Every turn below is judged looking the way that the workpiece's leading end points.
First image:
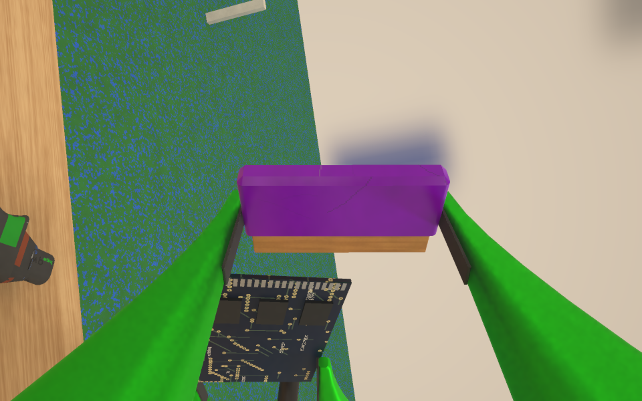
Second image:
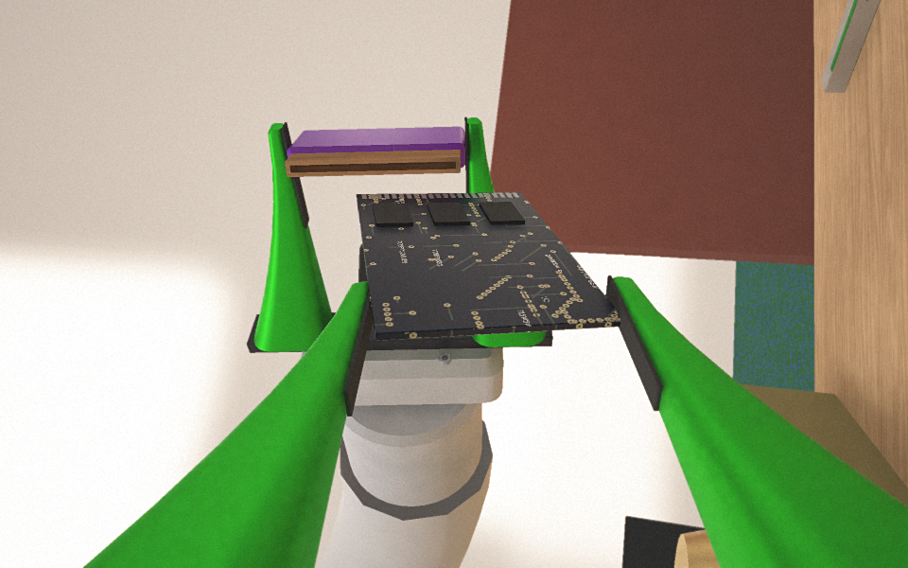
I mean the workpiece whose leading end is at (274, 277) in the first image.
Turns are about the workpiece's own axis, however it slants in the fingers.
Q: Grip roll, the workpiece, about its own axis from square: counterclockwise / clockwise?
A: clockwise
